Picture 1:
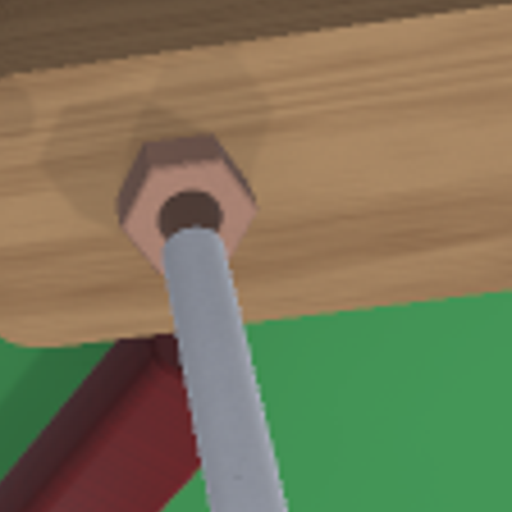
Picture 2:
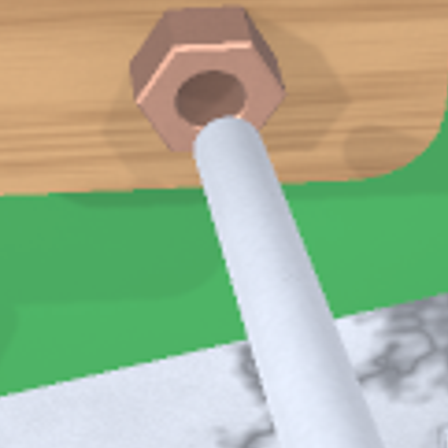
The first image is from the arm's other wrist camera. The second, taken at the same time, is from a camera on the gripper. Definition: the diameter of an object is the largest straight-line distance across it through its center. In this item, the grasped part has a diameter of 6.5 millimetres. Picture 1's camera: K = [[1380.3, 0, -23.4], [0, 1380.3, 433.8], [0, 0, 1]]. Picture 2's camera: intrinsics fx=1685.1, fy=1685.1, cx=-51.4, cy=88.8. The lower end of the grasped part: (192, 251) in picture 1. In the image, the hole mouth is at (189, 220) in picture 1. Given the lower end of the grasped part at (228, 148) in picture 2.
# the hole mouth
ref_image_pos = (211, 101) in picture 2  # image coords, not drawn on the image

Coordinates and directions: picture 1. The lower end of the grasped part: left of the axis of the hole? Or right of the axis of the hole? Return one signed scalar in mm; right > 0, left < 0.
-0.6
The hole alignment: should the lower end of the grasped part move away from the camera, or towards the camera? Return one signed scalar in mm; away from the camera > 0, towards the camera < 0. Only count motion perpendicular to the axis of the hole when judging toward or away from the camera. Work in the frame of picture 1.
0.3
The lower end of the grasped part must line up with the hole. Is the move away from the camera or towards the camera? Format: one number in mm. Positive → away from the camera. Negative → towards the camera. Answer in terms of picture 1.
0.3
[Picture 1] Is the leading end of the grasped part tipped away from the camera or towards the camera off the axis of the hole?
towards
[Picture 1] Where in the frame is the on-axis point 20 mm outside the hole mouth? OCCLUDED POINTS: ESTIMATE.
(215, 312)
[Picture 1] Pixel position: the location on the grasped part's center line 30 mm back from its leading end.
(240, 474)
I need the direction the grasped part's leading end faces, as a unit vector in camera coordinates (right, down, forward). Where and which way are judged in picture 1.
[-0.04, -0.75, 0.66]
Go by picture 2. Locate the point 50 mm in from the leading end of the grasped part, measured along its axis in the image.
(328, 438)
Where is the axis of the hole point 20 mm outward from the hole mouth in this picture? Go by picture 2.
(239, 230)
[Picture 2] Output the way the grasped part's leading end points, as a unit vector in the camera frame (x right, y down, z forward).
[0.02, -0.36, 0.93]
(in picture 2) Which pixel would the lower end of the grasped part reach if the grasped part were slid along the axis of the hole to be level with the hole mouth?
(217, 102)
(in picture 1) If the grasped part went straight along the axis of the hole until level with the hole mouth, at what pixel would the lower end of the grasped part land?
(183, 218)
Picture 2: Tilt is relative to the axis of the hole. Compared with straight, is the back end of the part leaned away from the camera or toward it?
Toward the camera
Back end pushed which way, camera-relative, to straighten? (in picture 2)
Away from the camera.
